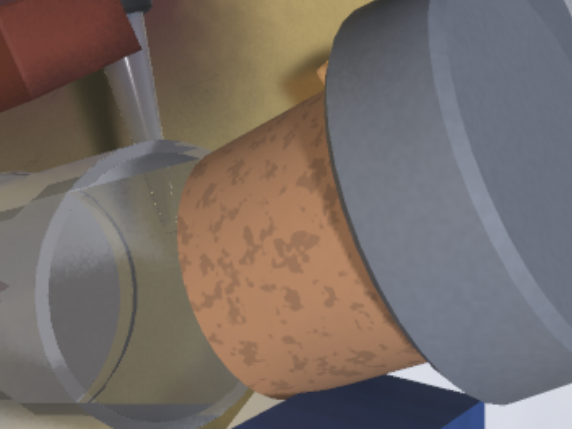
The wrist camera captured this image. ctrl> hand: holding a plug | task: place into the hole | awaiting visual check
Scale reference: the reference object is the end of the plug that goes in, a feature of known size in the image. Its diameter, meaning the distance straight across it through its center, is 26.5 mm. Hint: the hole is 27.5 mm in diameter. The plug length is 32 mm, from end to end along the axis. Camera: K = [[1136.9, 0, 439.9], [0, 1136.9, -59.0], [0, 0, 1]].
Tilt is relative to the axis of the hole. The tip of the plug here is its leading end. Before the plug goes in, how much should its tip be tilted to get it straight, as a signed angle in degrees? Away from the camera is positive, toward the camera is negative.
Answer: +19°
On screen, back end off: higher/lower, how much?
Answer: Higher, 12°
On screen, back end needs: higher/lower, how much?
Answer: Lower, 12°
